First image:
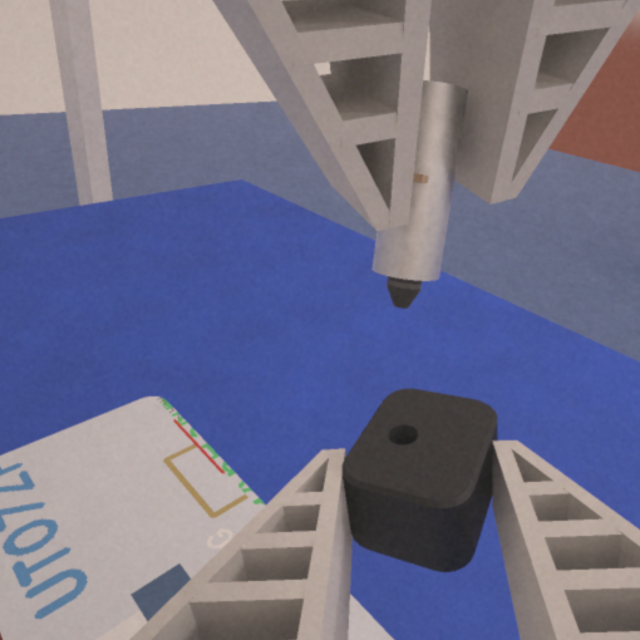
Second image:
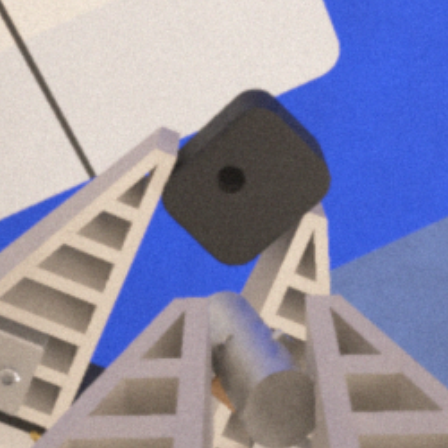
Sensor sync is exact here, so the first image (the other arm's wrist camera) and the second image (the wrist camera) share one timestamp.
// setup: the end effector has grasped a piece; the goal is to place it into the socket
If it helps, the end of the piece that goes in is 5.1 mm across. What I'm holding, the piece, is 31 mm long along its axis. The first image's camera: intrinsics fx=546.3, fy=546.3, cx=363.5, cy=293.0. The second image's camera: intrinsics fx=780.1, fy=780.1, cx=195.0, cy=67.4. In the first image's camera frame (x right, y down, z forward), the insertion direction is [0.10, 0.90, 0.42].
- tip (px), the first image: (401, 306)
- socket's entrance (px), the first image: (403, 434)
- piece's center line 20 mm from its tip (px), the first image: (420, 170)
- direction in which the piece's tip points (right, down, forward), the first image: [-0.12, 0.97, 0.21]
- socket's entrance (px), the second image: (230, 179)
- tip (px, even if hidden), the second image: (214, 310)
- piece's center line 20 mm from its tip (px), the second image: (254, 367)
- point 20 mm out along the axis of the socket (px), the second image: (230, 221)
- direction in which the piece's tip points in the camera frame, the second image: [-0.24, -0.08, 0.97]
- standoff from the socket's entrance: 32.4 mm
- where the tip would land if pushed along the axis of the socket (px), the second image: (217, 225)
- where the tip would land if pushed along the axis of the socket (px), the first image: (413, 471)
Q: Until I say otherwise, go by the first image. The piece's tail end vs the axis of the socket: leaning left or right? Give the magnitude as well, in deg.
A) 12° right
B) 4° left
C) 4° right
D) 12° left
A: A
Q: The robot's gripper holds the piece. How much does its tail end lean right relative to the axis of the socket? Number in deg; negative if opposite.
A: 12
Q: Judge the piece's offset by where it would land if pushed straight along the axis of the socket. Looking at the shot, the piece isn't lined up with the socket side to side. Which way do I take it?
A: Left
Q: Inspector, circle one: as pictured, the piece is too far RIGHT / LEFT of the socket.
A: Right
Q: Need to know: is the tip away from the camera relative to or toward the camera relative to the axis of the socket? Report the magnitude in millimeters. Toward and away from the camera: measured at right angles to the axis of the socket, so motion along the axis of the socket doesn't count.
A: 9.9 mm toward
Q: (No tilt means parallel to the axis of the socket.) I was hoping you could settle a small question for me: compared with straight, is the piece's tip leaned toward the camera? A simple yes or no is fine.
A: Yes
